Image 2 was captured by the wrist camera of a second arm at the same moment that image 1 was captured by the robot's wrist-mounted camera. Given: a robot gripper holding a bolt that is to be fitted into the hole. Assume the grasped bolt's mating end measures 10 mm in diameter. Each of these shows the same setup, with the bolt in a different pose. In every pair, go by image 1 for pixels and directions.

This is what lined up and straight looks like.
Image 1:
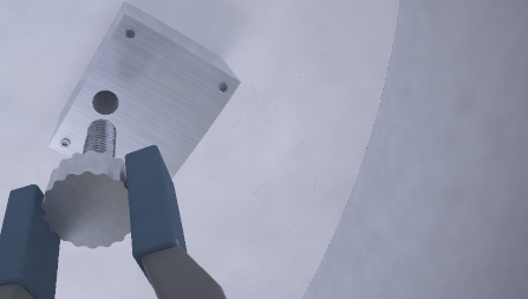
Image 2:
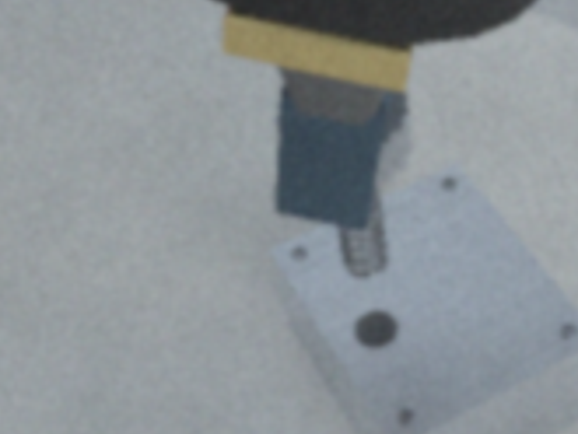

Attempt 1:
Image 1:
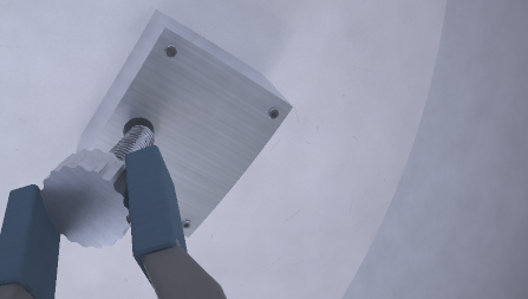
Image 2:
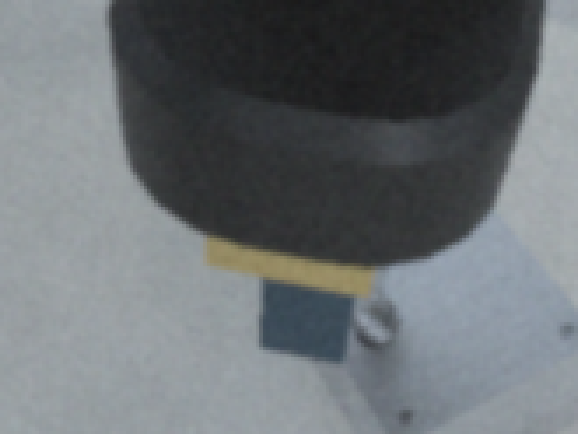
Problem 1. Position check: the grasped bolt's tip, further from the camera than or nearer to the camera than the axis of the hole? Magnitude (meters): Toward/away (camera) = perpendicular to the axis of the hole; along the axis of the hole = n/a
Further, 0.0015 m
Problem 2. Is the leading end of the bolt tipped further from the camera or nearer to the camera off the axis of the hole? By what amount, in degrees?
Further, 5°
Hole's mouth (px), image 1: (138, 131)

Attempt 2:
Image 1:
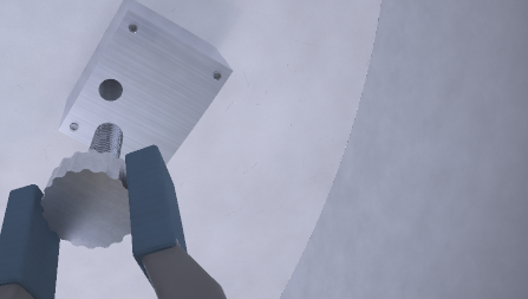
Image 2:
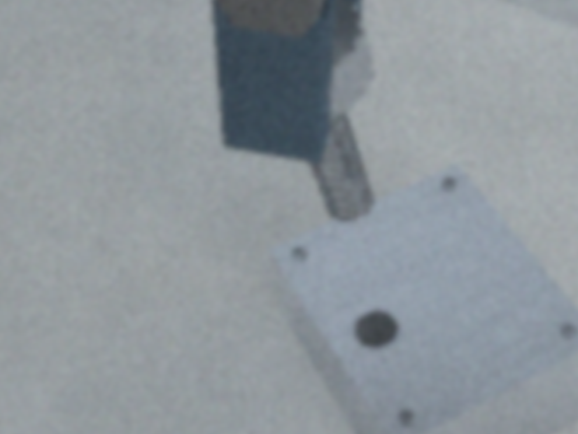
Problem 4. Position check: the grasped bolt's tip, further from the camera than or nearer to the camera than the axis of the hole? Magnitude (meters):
Nearer, 0.0017 m
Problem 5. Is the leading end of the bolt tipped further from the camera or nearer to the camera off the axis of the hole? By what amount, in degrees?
Further, 5°
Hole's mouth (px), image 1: (110, 90)

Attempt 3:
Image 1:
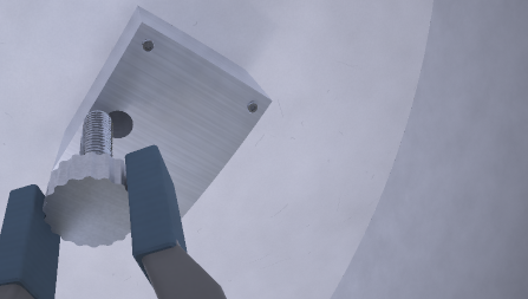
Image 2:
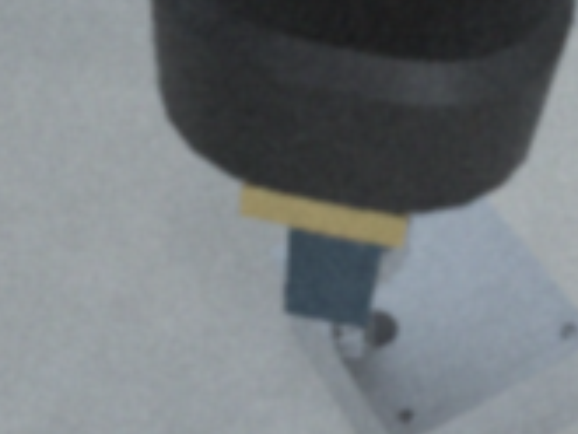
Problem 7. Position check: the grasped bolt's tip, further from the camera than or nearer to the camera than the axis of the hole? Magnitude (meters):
Nearer, 0.0015 m
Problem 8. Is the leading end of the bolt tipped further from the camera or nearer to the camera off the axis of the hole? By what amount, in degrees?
Nearer, 5°
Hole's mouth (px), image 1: (117, 124)

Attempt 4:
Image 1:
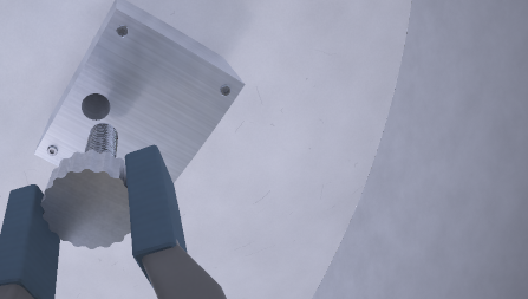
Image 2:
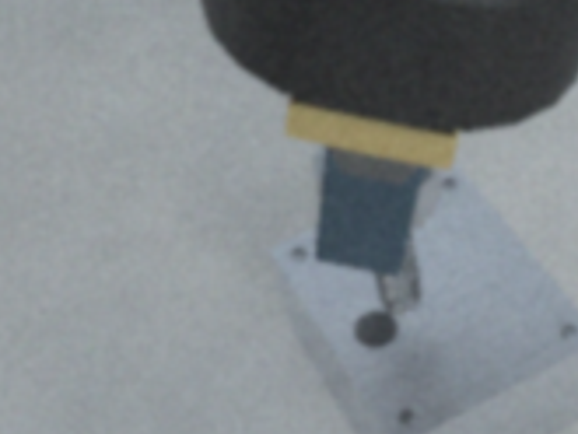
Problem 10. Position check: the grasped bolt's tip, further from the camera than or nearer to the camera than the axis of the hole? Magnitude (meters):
Further, 0.0050 m
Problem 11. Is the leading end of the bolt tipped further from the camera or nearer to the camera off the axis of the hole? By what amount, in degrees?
Further, 2°
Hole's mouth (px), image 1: (95, 107)

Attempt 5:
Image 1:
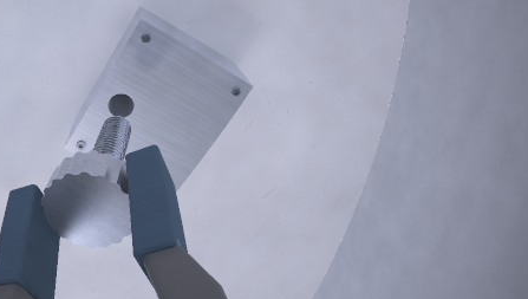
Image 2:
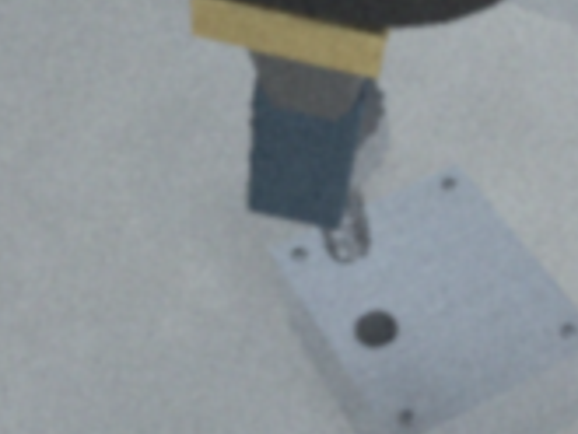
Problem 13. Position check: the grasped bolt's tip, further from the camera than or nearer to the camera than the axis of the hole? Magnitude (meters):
Nearer, 0.0037 m
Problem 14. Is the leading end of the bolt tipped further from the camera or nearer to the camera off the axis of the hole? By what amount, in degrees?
Nearer, 3°
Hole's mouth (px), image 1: (121, 105)
